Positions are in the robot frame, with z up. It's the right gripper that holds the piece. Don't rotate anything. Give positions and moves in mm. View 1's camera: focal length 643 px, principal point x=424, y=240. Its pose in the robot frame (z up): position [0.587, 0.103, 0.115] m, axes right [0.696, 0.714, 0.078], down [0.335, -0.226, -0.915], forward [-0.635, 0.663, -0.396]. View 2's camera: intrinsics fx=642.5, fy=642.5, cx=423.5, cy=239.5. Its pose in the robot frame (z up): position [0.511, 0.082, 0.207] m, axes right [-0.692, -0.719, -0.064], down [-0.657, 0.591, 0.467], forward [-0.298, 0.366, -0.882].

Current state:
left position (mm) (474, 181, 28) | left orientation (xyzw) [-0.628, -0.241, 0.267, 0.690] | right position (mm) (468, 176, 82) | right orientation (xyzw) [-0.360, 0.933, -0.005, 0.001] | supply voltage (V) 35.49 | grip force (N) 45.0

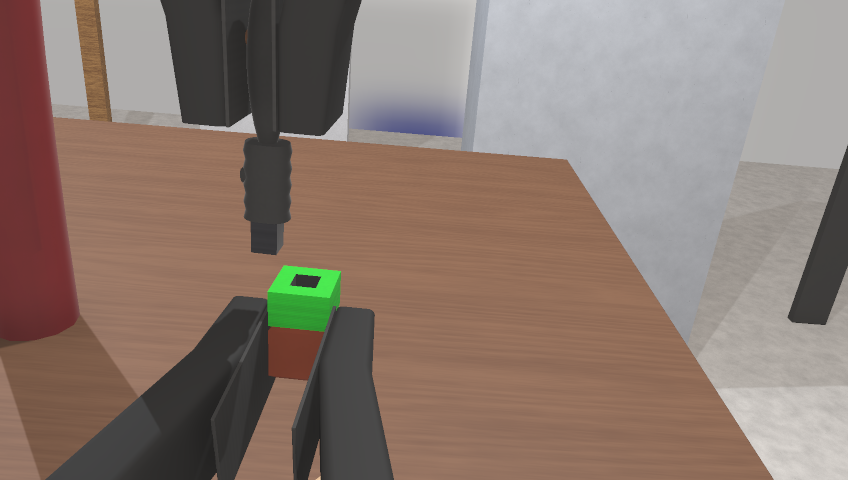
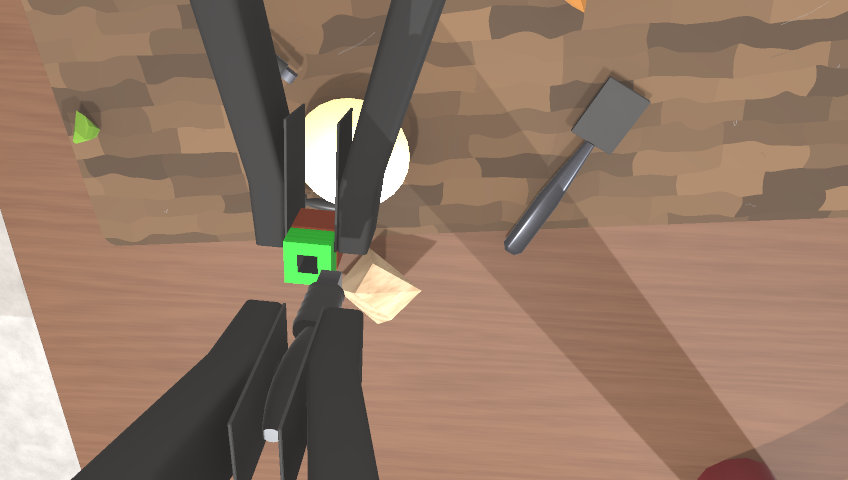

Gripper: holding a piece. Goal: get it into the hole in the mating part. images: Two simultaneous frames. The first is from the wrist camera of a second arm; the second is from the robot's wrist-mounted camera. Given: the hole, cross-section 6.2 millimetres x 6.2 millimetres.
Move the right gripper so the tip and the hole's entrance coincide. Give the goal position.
(474, 182, 74)
